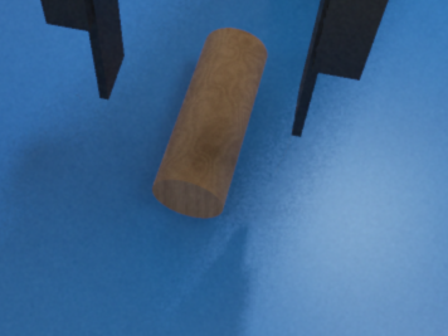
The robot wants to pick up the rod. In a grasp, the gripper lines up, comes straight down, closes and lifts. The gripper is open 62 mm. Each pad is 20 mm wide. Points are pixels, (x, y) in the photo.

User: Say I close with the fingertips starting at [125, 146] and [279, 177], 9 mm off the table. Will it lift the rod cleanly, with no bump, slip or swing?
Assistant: Yes.
